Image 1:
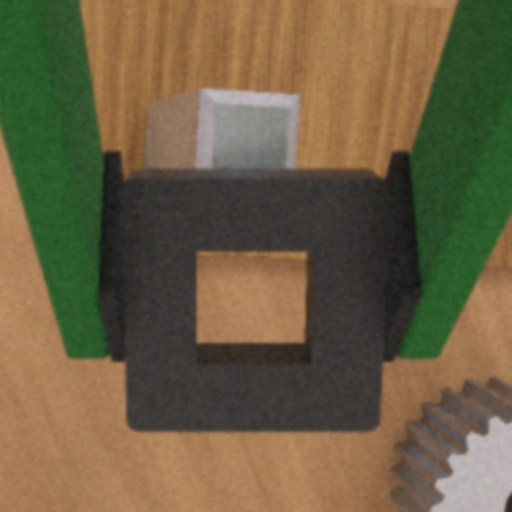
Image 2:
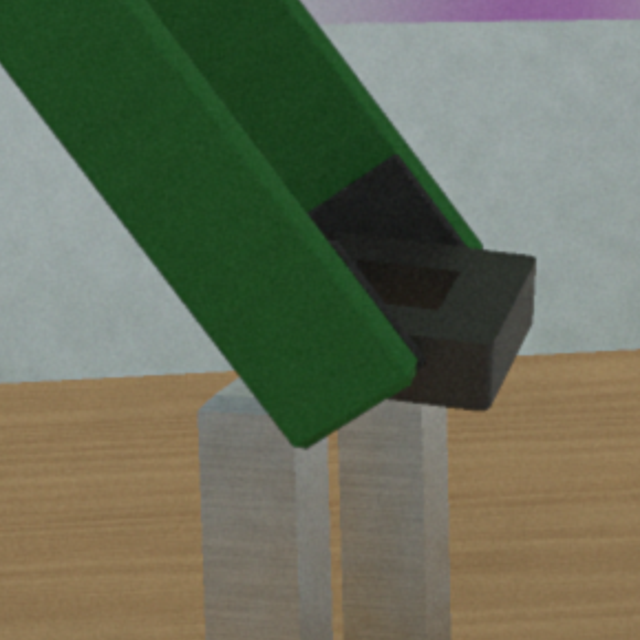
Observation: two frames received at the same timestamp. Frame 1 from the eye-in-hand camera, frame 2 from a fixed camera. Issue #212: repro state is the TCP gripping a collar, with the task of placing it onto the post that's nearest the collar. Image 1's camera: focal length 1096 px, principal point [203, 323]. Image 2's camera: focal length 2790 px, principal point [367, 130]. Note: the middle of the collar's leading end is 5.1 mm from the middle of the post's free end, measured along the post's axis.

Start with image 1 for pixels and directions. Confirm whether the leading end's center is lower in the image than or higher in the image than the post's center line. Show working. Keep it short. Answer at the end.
Leading end at [251, 290], post at [250, 143]
Gap along the axis ≈ 5.1 mm
Pushed straight on, it lands at [242, 284]
Its miss has a component of 141.0 px toward the bottom of the picture
Scale that way ≈ 8.86 px/mm
Offset = 141.0 / 8.86 = 15.9 mm
=> Lower

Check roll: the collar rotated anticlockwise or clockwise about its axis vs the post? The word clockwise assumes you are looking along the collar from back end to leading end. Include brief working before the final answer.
Across its leading end, its midline runs from [128, 290] to [373, 290]
Matched to the post, that would run from [129, 282] to [373, 298]
So it's rolled about 4° anticlockwise
=> Anticlockwise

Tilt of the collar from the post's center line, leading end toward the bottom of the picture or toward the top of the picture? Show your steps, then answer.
Leading end at [251, 290]
10 mm back along its center line: [255, 314]
If it were straight, that would be at [270, 304]
The difference has a component of 9.3 px toward the bottom of the picture
At about 9.78 px/mm, that's 9.3 / 9.78 = 1.0 mm
Its back end leans asin(1.0 / 10) = 6° that way, so its leading end points toward the top of the picture
=> Up
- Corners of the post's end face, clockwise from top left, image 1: [215, 102], [289, 107], [284, 183], [210, 179]
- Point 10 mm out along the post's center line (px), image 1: [268, 144]
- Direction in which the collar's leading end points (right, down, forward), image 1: [0.00, -0.26, 0.96]
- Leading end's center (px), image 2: [395, 350]
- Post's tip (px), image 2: [262, 387]
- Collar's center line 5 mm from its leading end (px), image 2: [396, 309]
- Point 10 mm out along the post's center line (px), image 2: [259, 302]
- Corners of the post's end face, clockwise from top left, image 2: [214, 395], [240, 376], [309, 380], [284, 399]
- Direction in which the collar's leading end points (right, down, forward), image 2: [-0.03, 0.94, 0.33]
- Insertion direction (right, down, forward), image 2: [0.02, 0.99, 0.17]
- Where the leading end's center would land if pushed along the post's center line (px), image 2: [396, 395]
